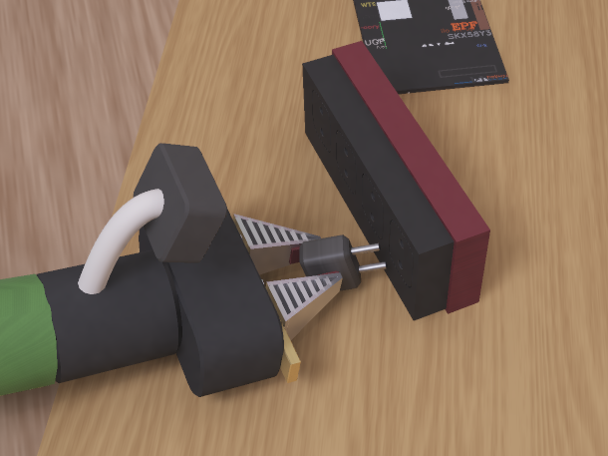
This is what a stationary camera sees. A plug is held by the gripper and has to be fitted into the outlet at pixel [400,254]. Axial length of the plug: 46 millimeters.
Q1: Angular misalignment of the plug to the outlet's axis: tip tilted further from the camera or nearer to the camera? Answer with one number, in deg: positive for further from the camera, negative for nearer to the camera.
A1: -24
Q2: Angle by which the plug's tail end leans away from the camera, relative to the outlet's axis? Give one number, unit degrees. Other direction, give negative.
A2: 24
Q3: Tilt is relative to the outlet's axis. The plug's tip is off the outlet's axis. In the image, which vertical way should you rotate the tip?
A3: Up
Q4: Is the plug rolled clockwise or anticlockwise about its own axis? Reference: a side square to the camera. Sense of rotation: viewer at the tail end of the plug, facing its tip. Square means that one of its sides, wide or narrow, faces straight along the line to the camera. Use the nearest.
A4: Anticlockwise
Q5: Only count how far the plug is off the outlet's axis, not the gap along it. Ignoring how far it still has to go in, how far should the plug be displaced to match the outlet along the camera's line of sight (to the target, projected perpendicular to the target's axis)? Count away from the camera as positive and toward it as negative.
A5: -17 mm
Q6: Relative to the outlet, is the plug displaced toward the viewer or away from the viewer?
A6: Away from the viewer
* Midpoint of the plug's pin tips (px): (383, 255)
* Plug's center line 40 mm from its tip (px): (316, 267)
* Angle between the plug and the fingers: 32 degrees
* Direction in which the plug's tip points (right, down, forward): [0.97, -0.18, -0.14]
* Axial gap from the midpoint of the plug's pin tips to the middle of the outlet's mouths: 5 mm
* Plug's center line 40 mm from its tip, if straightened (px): (319, 278)
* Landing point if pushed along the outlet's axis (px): (391, 253)
